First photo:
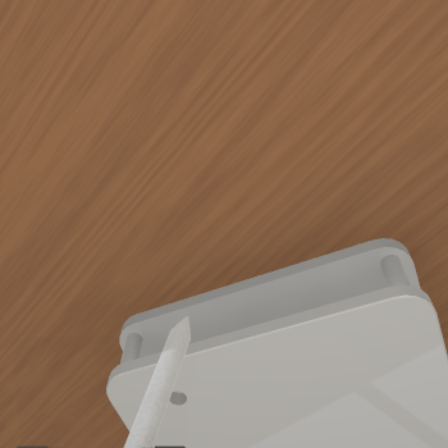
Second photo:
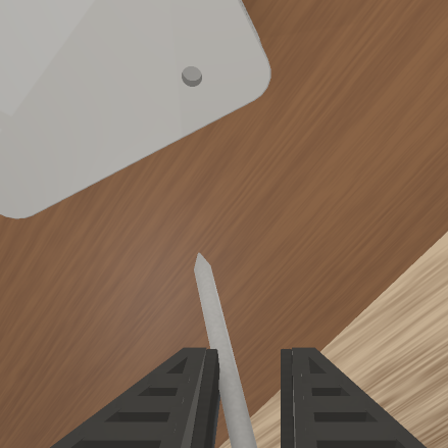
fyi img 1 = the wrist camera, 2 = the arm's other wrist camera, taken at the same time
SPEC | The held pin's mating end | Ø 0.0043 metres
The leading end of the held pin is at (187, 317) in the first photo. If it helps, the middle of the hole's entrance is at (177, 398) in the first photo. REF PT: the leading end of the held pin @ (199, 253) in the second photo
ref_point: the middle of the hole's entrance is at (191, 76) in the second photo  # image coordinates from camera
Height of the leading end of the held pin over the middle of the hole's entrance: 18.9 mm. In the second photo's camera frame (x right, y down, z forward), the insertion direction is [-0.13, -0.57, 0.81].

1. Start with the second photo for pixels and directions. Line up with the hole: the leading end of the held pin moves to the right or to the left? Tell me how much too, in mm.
Left, 2.8 mm
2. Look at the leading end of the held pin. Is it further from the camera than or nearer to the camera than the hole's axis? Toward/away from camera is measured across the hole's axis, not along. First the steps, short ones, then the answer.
The second photo: tip at (199, 253), hole at (191, 76)
The first photo: tip at (187, 317), hole at (177, 398)
Let g be the gap along the axis, d the offset away from the second photo's camera, and s the offset to the right in the second photo
s ≈ 2.8 mm
In the second photo it looks 44.4 mm out along the axis: 0.29 g + 0.96 d - 0.04 s = 44.4
In the first photo it looks -16.8 mm out along the axis: 0.68 g - 0.73 d - 0.05 s = -16.8
Solving: g = 19.1 mm, d = 40.6 mm
So: Further
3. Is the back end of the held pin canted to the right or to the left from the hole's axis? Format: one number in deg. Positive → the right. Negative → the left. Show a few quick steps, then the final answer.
Tip at (199, 253)
50 mm back along its center line: (236, 413)
If it were straight, that would be at (197, 418)
The difference has a component of 38.4 px to the right
At about 5.5 px/mm, that's 38.4 / 5.5 = 7.0 mm
Its back end leans asin(7.0 / 50) = 8° that way, so its tip points to the left
So: +8
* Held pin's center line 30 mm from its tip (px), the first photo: (150, 416)
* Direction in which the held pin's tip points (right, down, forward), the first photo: [0.27, -0.54, 0.79]
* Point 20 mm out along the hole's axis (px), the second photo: (190, 105)
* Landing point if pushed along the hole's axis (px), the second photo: (199, 215)
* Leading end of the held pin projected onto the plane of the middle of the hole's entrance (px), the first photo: (192, 270)
